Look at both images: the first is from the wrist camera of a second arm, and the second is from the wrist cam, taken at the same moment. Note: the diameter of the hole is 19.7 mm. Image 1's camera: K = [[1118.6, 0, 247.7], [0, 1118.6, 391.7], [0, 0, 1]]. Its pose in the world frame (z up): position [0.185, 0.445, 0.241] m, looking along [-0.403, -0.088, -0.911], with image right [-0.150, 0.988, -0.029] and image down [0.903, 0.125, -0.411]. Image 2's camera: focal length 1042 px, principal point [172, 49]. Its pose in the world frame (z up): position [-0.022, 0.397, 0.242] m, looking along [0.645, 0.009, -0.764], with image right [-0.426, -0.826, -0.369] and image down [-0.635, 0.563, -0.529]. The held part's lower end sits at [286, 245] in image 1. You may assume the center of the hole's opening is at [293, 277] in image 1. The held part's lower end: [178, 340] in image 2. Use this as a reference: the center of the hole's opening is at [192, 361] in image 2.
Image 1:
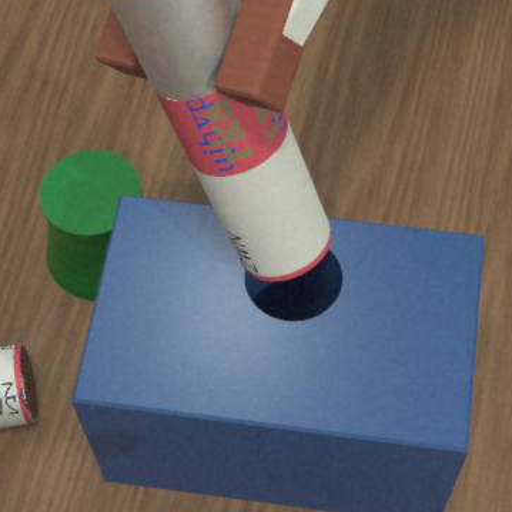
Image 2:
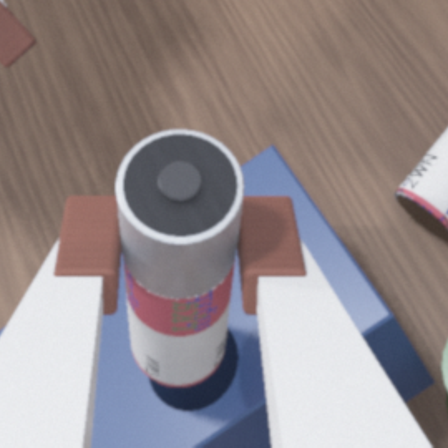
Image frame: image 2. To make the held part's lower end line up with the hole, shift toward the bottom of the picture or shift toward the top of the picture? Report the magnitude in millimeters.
Down, 0.5 mm
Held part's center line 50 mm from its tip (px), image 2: [179, 228]
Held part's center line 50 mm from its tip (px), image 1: [190, 33]
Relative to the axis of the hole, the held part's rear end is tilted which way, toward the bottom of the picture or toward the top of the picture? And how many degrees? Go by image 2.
Up, 0.3°
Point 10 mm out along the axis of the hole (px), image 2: [174, 346]
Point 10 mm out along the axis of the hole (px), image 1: [293, 251]
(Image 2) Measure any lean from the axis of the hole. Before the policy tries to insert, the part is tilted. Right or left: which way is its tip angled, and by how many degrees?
Left, 21.7 degrees
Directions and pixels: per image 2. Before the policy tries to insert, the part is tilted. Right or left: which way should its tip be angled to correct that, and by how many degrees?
Right, 21.7 degrees
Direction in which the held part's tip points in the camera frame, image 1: [0.33, 0.57, 0.75]
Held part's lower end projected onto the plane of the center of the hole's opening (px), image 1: [286, 276]
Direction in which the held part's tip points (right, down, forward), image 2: [0.00, 0.57, 0.82]
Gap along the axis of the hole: 11.5 mm
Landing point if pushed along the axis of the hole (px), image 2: [198, 358]
